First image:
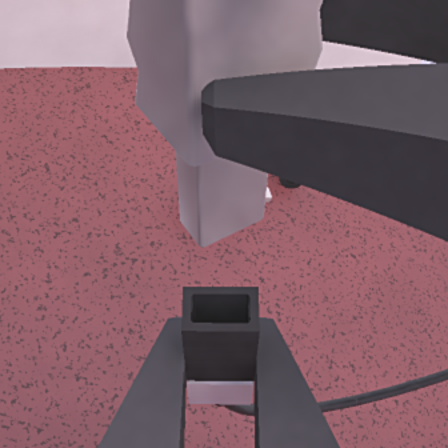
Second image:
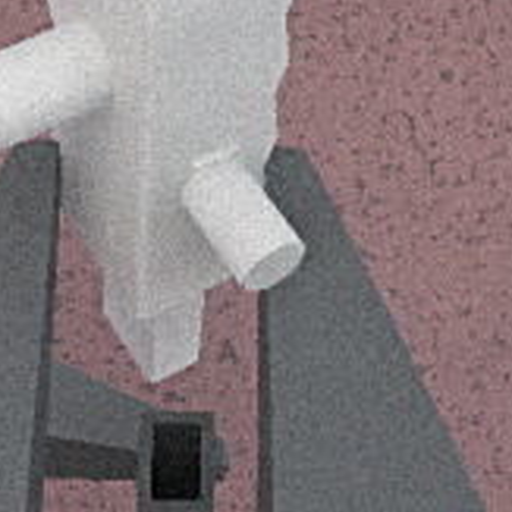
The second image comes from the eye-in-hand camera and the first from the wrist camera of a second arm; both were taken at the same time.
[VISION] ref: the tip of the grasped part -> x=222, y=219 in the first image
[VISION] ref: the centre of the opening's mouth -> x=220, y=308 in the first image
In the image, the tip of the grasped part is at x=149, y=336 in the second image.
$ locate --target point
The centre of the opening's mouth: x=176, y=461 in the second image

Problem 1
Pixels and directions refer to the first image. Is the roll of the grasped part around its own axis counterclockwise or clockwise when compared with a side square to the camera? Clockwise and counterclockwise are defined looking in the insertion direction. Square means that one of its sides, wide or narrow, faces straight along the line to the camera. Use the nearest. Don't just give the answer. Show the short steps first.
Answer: Across its tip, its midline runs from x=191, y=234 to x=252, y=205
Square to the camera, that would run from x=186, y=219 to x=258, y=220
So it's rolled about 33° counterclockwise
So: counterclockwise
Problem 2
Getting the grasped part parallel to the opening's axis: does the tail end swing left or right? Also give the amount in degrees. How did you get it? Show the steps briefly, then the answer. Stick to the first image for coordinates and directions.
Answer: Tip at x=222, y=219
30 mm back along its center line: x=223, y=19
If it were straight, that would be at x=219, y=21
The difference has a component of 4.0 px right
At about 10.96 px/mm, that's 4.0 / 10.96 = 0.4 mm
Its tail end leans asin(0.4 / 30) = 1° that way, so its tip points left
So: left, 1°
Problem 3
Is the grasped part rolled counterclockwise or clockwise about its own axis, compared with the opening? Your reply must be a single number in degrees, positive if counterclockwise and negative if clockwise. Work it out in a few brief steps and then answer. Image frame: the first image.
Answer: Across its tip, its midline runs from x=191, y=234 to x=252, y=205
Matched to the opening, that would run from x=186, y=219 to x=258, y=220
So it's rolled about 32° counterclockwise
So: +32
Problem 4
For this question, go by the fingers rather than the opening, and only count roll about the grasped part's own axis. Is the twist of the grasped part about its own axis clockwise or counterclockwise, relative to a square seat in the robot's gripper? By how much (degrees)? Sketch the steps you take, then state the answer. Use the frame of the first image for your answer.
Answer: Across its tip, its midline runs from x=191, y=234 to x=252, y=205
Square in the fingers, that would run from x=186, y=219 to x=258, y=220
So it's rolled about 32° counterclockwise
So: counterclockwise, 32°
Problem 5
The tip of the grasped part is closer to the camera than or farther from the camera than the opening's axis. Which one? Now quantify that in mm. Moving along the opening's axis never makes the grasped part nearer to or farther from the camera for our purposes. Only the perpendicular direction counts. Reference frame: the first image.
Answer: closer, 3.5 mm
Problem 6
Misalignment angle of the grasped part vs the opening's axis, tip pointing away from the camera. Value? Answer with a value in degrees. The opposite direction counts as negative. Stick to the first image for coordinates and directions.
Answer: -1
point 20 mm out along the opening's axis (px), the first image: x=220, y=235
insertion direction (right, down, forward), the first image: [0.07, 0.43, 0.90]
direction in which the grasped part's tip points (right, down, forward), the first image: [0.06, 0.44, 0.90]
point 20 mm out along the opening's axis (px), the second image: x=182, y=375
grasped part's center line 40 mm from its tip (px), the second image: x=163, y=69
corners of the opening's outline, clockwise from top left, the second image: x=152, y=421, x=201, y=423, x=200, y=502, x=150, y=500
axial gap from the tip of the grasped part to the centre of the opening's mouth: 28.0 mm
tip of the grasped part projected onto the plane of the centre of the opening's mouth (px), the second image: x=145, y=462
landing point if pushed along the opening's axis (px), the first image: x=221, y=326
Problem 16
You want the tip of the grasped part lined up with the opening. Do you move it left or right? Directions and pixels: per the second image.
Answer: right
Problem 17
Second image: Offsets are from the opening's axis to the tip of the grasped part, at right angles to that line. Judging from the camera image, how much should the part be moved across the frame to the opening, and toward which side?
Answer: 3.5 mm toward the right
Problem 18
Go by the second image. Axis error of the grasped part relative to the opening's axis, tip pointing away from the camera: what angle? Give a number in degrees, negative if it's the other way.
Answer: +1
